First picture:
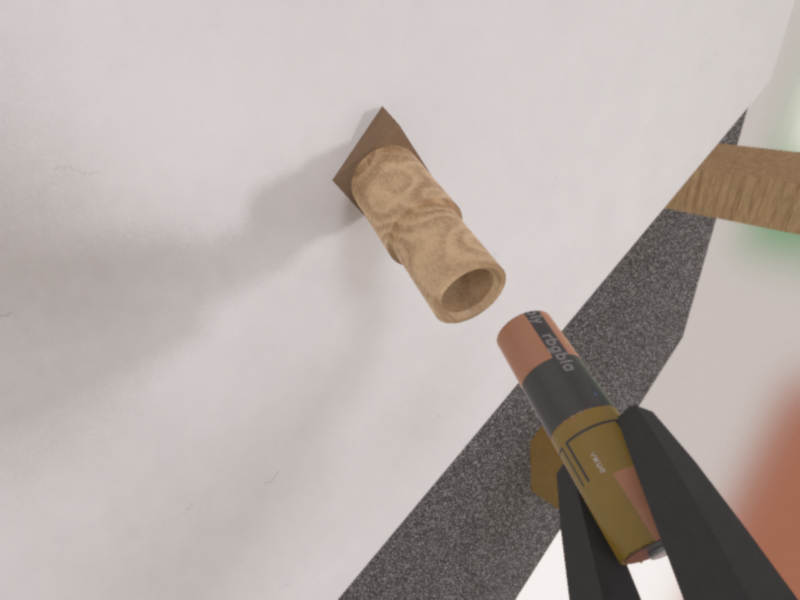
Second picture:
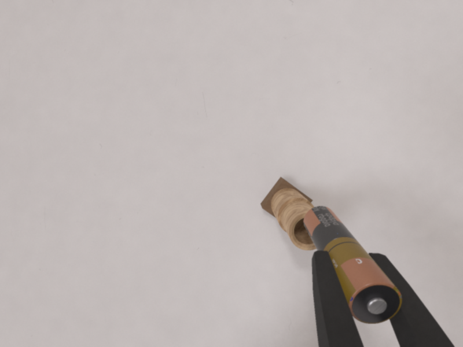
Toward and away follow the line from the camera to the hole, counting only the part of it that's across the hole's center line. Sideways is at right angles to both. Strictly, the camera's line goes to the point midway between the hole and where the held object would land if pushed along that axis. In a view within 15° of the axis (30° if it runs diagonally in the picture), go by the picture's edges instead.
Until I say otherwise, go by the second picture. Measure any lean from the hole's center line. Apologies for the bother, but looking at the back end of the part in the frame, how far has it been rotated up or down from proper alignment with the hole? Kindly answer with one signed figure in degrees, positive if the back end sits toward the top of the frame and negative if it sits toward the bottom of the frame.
-9°

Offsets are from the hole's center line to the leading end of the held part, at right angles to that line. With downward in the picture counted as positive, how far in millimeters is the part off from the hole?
-12.8 mm

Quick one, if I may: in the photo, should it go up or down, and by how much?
Down, 12.8 mm

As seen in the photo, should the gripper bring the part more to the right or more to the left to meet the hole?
It should bring it more to the left.

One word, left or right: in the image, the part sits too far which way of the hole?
right
